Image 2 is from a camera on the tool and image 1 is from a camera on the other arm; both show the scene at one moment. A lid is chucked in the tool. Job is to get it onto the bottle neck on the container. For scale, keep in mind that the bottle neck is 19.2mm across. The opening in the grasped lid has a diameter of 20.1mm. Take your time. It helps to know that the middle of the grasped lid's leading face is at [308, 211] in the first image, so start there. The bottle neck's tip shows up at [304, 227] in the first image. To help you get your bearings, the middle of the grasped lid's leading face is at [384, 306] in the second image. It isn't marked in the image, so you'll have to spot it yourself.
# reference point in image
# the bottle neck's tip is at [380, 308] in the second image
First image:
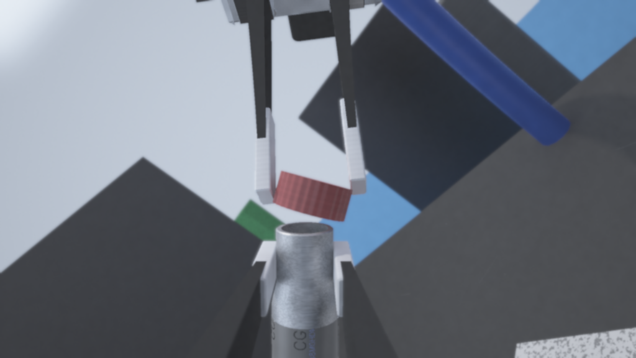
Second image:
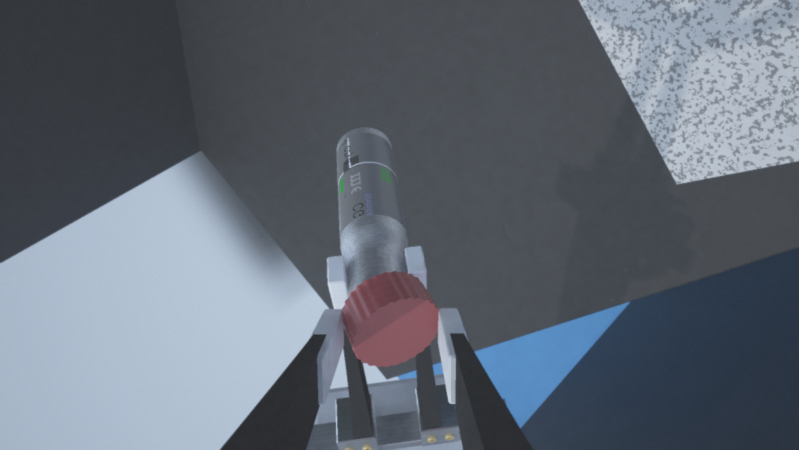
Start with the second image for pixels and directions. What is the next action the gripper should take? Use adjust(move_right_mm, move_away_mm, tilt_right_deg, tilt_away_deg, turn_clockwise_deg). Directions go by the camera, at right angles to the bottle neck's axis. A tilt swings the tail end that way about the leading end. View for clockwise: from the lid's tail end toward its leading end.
adjust(-1.0, 6.7, -15, 6, 0)
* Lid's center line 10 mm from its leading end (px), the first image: [316, 183]
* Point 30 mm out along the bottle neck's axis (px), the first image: [304, 137]
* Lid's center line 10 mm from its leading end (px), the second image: [396, 330]
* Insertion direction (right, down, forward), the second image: [-0.11, -0.69, 0.72]
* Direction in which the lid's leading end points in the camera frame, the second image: [-0.36, -0.56, 0.75]
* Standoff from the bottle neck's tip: 0.004 m
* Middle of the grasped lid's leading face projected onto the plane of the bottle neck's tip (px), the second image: [382, 294]
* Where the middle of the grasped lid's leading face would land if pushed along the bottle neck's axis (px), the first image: [308, 223]
